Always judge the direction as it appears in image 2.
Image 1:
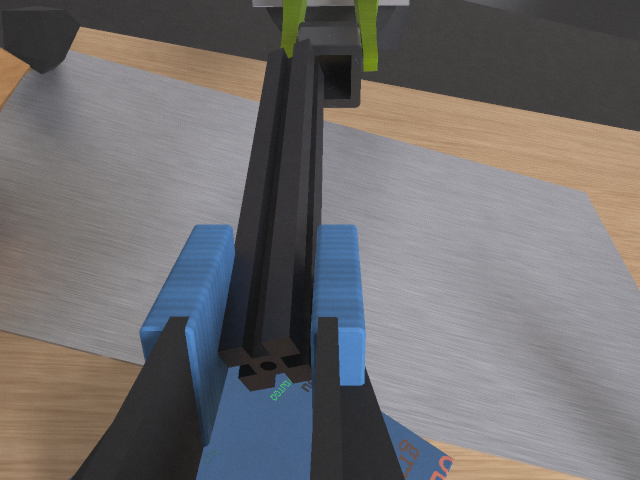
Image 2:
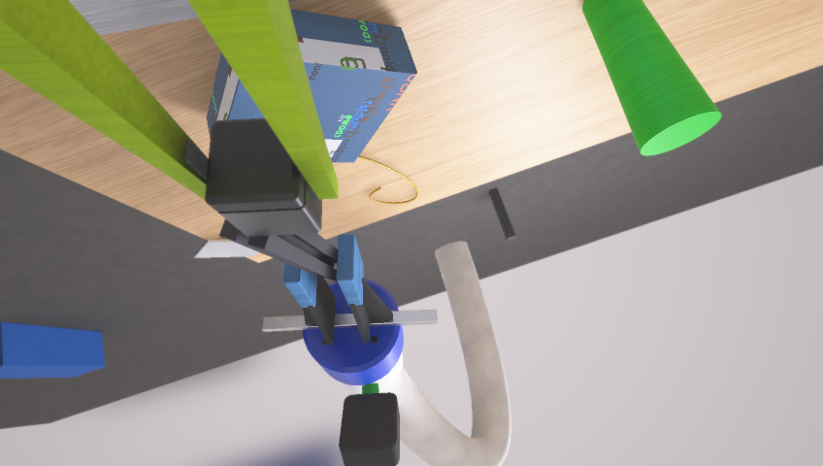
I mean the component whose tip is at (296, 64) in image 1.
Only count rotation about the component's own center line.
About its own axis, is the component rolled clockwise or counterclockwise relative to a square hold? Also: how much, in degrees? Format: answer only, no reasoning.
clockwise, 20 deg
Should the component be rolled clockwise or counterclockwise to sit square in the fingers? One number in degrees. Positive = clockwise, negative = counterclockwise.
-20
